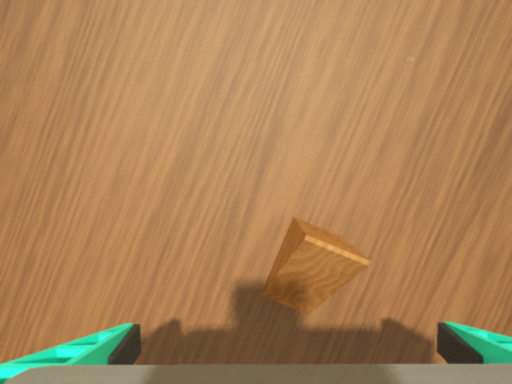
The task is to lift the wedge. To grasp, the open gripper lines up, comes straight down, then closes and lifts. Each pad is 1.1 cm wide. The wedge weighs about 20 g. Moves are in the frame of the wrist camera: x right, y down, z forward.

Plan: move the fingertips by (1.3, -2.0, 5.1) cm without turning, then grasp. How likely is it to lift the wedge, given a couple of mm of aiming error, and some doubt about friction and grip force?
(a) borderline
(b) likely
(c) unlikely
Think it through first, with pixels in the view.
Open fingertips: (201, 254) and (408, 252)
Their height above the table: 1.0 cm
Way in: clear.
The fingers overlap it by 3.8 cm from their tips.
Width at the pads: 3.2 cm
Once gripped, the pads press on it about 10° from head-on.
Weight: about 20 g
Center of mass: (310, 262), 0.4 cm horizontally from the middle of where it's gripped
The pads can hold that.
Answer: b

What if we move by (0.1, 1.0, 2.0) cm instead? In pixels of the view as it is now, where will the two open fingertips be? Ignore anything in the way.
(161, 342) and (413, 341)

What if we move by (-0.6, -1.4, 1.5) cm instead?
(138, 287) and (402, 286)

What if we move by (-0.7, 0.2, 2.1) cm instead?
(141, 321) and (392, 320)

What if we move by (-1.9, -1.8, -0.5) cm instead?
(80, 291) and (387, 289)
